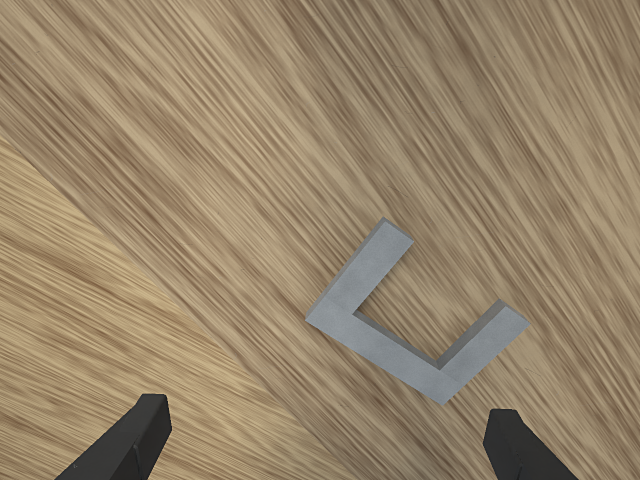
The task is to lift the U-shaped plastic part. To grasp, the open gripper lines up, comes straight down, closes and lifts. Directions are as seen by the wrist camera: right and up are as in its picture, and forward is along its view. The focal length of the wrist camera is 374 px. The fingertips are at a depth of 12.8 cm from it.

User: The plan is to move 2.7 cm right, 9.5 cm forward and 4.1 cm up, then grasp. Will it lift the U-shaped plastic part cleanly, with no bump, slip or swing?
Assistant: No.

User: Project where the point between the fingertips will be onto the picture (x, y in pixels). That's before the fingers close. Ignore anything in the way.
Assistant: (369, 274)

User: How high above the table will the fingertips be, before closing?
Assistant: 1.8 cm

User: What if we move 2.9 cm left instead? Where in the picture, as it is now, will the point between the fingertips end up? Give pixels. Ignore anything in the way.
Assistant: (242, 419)

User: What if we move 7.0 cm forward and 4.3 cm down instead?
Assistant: (323, 438)

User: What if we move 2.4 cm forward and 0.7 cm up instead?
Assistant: (324, 374)
